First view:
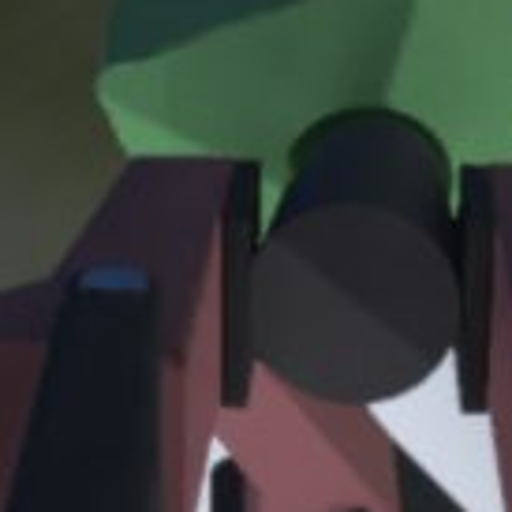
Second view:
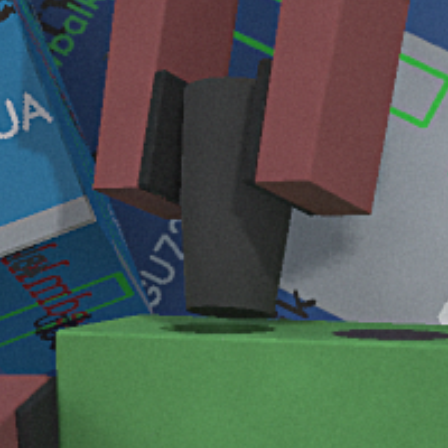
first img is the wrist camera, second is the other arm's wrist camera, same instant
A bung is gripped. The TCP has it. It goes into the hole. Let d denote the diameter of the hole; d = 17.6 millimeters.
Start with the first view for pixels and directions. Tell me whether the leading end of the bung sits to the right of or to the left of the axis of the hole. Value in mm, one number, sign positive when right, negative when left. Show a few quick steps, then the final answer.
Leading end at [374, 179], hole at [366, 183]
Gap along the axis ≈ 2.3 mm
Pushed straight in, it lands at [374, 168]
Its miss has a component of 7.9 px right
Scale that way ≈ 9.93 px/mm
Offset = 7.9 / 9.93 = 0.8 mm
Answer: 0.8
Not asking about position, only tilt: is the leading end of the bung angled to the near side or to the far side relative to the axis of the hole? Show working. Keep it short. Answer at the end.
Leading end at [374, 179]
30 mm back along its center line: [354, 290]
If it were straight, that would be at [382, 353]
The difference has a component of 59.2 px to the near side
At about 9.66 px/mm, that's 59.2 / 9.66 = 6.1 mm
Its rear end leans asin(6.1 / 30) = 12° that way, so its leading end points to the far side
Answer: Far side
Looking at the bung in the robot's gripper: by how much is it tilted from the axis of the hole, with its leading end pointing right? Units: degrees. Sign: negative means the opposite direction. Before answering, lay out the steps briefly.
Leading end at [374, 179]
30 mm back along its center line: [354, 290]
If it were straight, that would be at [382, 353]
The difference has a component of 25.3 px left
At about 11.68 px/mm, that's 25.3 / 11.68 = 2.2 mm
Its rear end leans asin(2.2 / 30) = 4° that way, so its leading end points right
Answer: 4
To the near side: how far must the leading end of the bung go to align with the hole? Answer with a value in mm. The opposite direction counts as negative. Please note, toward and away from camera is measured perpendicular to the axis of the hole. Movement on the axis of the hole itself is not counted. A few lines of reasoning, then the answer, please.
The first view: leading end at [374, 179], hole at [366, 183]
The second view: leading end at [230, 313], hole at [219, 328]
Let g be the gap along the axis, d the offset away from the first view's camera, and s the offset to the right in the first view
s ≈ 0.8 mm
In the first view it looks -0.3 mm out along the axis: 0.5 g + 0.86 d = -0.3
In the second view it looks 2.4 mm out along the axis: 1.0 g - 0.07 d - 0.05 s = 2.4
Solving: g = 2.3 mm, d = -1.7 mm
Answer: -1.7
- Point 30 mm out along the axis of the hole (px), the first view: [373, 354]
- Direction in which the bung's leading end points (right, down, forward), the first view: [0.09, -0.34, 0.94]
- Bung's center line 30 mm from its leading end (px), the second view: [242, 120]
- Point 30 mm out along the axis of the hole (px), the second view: [218, 125]
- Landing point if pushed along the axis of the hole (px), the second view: [230, 328]
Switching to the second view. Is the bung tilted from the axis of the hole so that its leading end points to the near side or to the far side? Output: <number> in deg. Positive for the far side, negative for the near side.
-12
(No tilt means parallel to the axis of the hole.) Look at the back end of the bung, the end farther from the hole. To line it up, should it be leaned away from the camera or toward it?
Toward it
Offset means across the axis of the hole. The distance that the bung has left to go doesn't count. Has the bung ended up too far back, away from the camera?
Yes
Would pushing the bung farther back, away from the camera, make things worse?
Yes
